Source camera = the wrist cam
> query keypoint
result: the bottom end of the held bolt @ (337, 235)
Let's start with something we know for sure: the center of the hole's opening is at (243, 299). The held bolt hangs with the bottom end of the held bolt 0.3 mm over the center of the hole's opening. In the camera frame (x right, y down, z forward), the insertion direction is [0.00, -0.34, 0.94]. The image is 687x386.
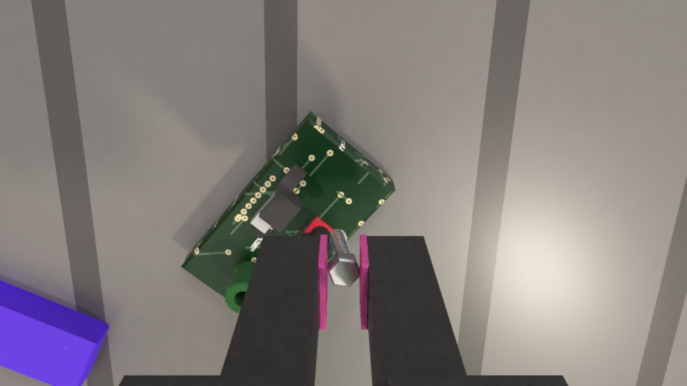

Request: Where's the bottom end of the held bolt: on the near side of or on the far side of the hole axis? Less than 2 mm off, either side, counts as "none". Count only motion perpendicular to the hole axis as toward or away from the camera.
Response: near side
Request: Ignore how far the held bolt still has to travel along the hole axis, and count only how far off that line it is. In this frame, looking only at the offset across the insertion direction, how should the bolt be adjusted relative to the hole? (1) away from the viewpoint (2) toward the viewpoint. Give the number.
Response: 1
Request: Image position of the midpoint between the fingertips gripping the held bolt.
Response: (343, 263)
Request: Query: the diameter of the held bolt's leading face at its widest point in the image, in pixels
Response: 17
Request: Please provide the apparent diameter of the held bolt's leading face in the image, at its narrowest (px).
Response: 15
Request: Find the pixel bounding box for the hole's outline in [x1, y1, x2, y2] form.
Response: [234, 291, 252, 307]
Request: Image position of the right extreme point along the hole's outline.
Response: (252, 300)
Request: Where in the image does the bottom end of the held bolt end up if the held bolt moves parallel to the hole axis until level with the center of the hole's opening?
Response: (337, 235)
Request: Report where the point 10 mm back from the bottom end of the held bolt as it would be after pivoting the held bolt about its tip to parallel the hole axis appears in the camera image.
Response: (337, 254)
